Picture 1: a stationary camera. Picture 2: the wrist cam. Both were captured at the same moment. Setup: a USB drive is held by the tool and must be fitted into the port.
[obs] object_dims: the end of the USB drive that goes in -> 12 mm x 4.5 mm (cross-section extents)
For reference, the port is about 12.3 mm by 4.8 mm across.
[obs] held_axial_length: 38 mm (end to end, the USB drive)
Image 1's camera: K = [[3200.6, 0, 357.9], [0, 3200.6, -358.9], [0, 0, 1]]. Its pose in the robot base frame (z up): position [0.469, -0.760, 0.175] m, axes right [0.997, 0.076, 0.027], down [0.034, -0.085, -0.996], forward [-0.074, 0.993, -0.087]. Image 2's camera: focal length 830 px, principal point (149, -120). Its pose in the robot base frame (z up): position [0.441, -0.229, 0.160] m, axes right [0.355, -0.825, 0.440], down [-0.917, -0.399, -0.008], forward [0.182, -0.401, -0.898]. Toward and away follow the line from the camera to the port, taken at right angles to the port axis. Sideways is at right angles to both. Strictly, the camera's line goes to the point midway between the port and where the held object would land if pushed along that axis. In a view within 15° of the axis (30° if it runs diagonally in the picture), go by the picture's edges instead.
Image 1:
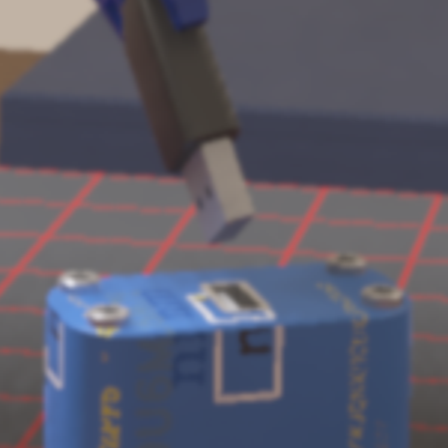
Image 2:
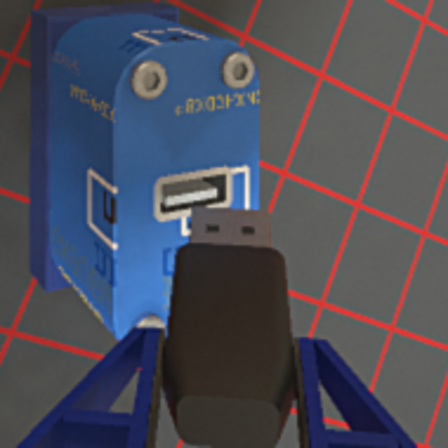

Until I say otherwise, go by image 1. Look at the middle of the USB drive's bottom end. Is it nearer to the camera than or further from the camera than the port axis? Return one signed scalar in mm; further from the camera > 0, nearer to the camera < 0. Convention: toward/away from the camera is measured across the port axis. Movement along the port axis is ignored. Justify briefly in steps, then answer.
Image 1: tip at (231, 230), port at (234, 297)
Image 2: tip at (230, 220), port at (194, 193)
Let g be the gap along the axis, d the offset away from image 1's camera, and s the offset to the right in image 1
s ≈ -0.7 mm
In image 1 it looks 9.3 mm out along the axis: 0.96 g + 0.29 d = 9.3
In image 2 it looks 6.8 mm out along the axis: 0.57 g - 0.77 d - 0.28 s = 6.8
Solving: g = 10.0 mm, d = -1.1 mm
Answer: -1.1
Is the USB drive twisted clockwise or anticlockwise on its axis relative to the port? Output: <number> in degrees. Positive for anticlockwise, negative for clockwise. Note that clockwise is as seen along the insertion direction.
3
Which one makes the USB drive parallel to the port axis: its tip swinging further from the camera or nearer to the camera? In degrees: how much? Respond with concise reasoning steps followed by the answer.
If it were straight, the USB drive would be seen about 75° from end-on
It's seen about 102° from end-on
Its tail end leans 102 - 75 = 27° further from the camera, so its tip points nearer to the camera
Answer: further, 27 degrees
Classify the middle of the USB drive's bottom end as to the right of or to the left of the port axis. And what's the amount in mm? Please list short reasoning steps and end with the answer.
Tip at (231, 230), port at (234, 297)
Gap along the axis ≈ 10.0 mm
Pushed straight in, it lands at (230, 299)
Its miss has a component of 4.7 px to the left
Scale that way ≈ 6.95 px/mm
Offset = 4.7 / 6.95 = 0.7 mm
Answer: left, 0.7 mm
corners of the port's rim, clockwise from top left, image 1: (206, 286), (238, 283), (263, 308), (230, 310)
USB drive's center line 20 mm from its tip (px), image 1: (186, 102)
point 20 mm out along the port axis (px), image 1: (238, 160)
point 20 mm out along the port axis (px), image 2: (262, 239)
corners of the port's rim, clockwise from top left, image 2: (160, 184), (226, 173), (225, 202), (160, 214)
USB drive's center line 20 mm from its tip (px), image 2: (229, 311)
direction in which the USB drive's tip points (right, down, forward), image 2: [0.10, -0.20, 0.97]
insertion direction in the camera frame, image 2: [-0.44, 0.01, 0.90]
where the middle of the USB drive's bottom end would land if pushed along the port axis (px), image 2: (198, 198)
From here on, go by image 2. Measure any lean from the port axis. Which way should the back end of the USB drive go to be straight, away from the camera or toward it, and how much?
Away from the camera, 19 degrees.
